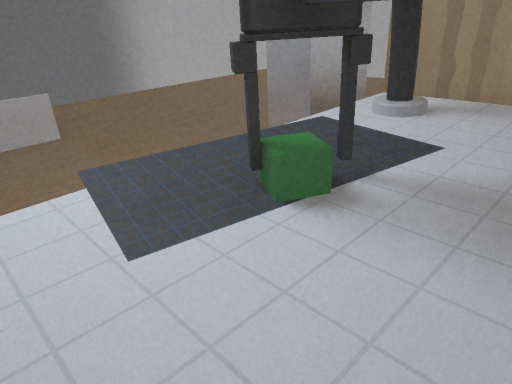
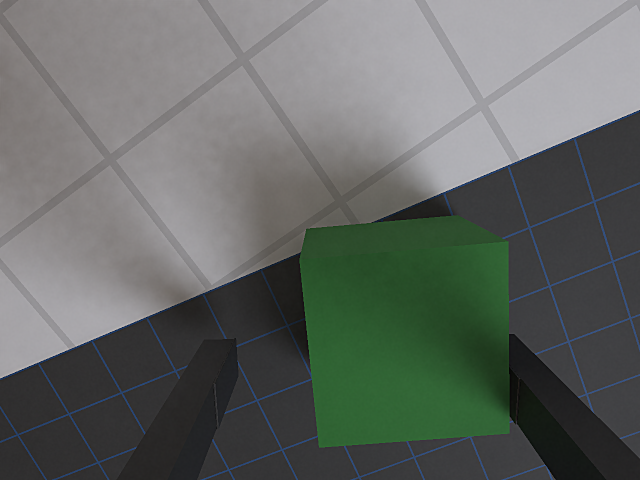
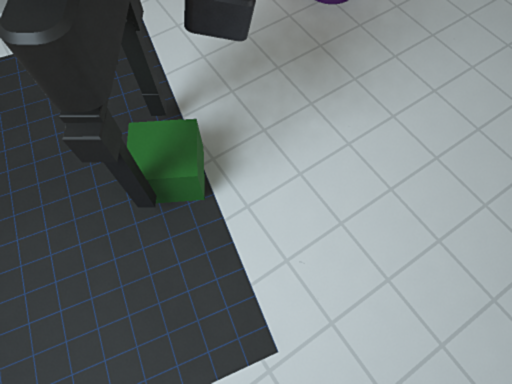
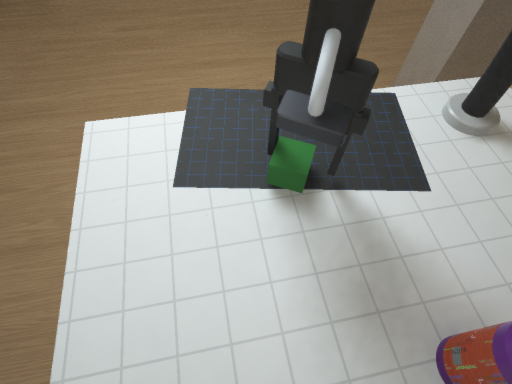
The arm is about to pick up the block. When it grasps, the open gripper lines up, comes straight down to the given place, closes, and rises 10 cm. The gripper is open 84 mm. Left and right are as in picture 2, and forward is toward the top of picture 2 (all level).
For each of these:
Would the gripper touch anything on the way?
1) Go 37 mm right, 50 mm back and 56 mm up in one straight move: No
